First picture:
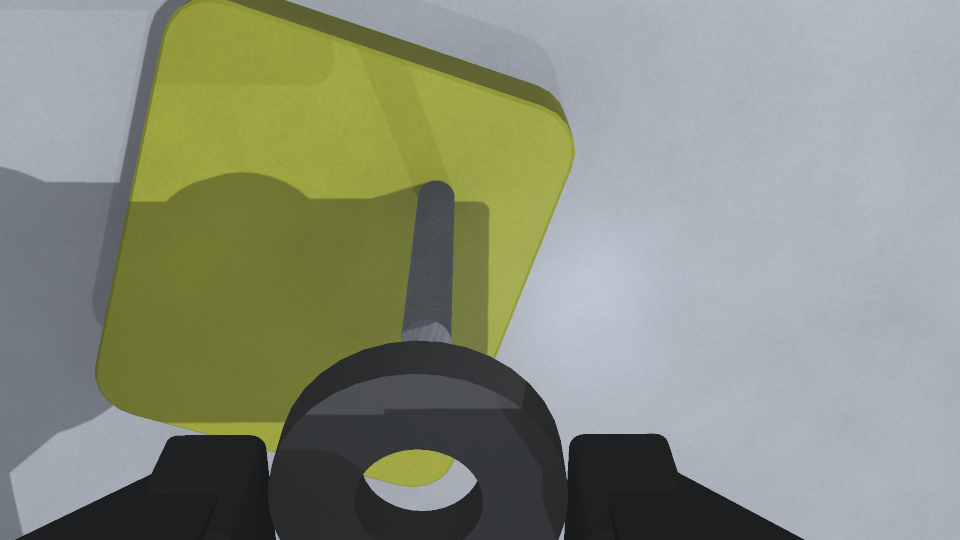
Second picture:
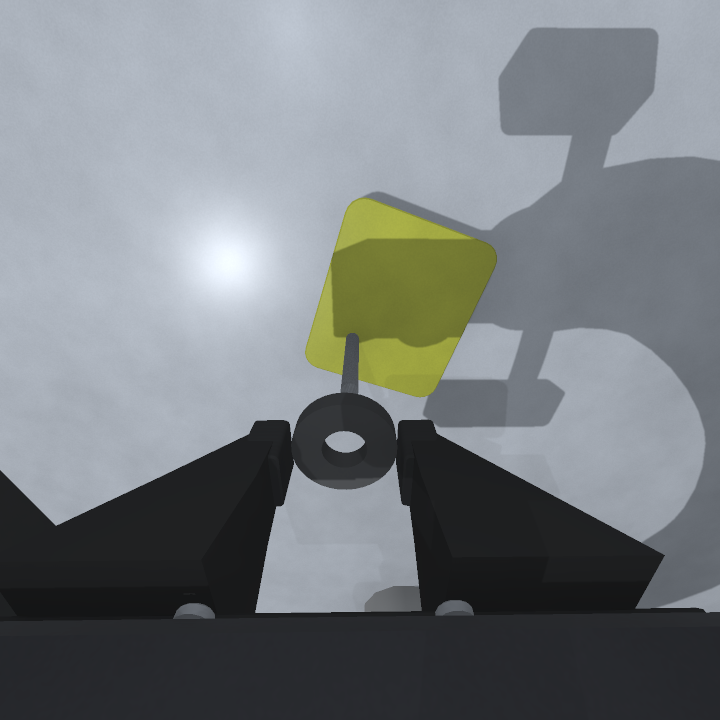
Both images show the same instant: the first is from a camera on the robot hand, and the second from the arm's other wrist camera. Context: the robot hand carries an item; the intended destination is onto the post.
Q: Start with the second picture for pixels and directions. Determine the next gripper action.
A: It's lined up and straight, so guide it straight on.
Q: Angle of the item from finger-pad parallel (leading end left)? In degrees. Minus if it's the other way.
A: 0.0
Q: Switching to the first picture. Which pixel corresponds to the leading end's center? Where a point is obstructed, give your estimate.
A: (421, 462)
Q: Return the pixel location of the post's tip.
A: (425, 342)
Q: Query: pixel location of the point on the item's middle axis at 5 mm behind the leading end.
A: (419, 491)
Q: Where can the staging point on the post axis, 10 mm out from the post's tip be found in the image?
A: (423, 381)
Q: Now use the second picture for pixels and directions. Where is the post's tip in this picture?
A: (349, 391)
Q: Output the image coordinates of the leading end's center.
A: (345, 435)
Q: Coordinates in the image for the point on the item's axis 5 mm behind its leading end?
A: (344, 446)
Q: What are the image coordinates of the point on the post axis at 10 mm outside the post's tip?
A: (348, 405)
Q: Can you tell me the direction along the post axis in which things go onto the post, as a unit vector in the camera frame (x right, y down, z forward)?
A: [-0.02, -0.42, 0.91]
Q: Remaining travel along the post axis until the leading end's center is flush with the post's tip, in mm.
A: 26.6 mm
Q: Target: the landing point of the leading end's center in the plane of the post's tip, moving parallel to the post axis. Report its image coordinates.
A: (348, 391)
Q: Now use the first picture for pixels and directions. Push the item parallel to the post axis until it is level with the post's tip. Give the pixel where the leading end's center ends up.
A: (429, 341)
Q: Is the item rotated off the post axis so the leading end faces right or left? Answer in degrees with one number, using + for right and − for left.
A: 0.0
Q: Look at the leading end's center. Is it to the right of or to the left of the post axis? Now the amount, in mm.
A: Right, 0.5 mm
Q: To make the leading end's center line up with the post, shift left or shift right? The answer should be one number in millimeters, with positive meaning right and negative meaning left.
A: -0.5
